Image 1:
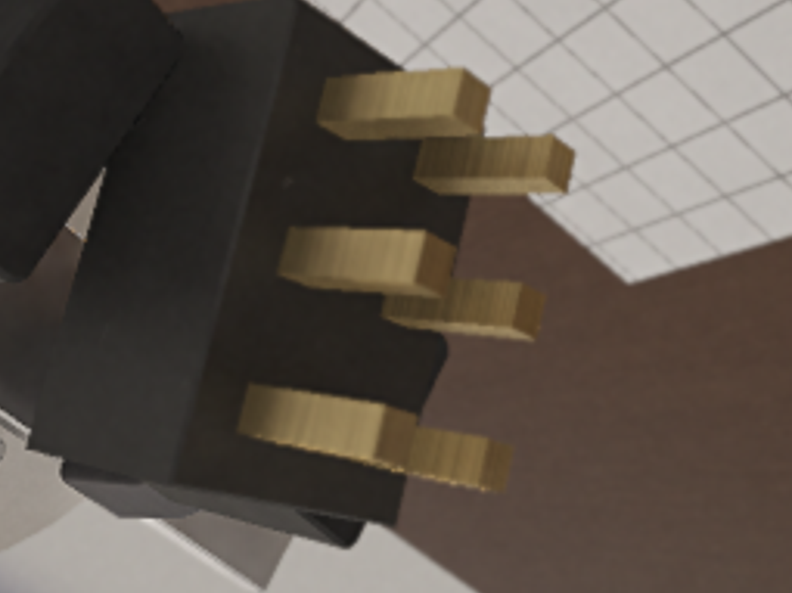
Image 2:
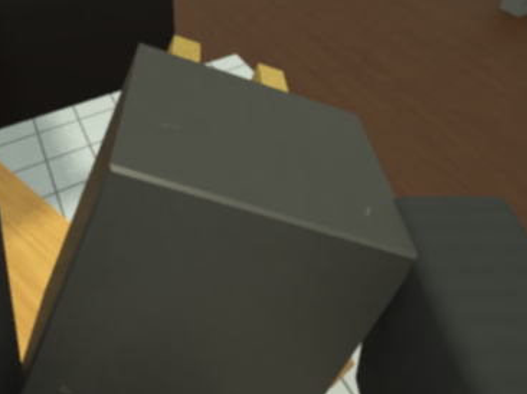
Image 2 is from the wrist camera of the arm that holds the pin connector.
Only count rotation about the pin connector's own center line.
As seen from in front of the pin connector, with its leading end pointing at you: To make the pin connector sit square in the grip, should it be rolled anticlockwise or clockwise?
Clockwise
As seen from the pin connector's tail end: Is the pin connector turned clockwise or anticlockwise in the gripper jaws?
Clockwise
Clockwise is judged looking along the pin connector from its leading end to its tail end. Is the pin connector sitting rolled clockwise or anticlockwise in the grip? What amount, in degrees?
Anticlockwise, 20 degrees
